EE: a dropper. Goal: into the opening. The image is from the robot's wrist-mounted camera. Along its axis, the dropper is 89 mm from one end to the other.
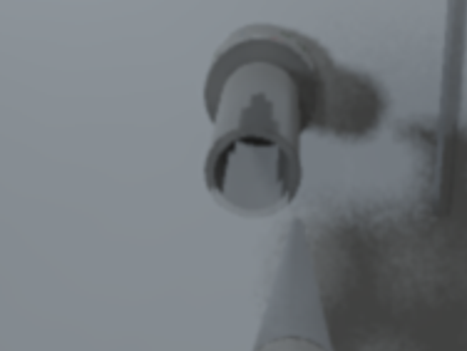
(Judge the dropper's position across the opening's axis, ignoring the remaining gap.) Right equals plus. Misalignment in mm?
8.0 mm
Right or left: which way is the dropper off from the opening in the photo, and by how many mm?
Right, 8.0 mm
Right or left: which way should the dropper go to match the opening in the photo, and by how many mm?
Left, 8.0 mm
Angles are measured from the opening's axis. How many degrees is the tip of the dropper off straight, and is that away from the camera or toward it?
2°, away from the camera
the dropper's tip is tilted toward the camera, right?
no
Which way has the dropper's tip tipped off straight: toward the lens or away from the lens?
Away from the lens, by 2°.
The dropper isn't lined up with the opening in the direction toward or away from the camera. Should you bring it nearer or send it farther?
Nearer
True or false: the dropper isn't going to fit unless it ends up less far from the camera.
True
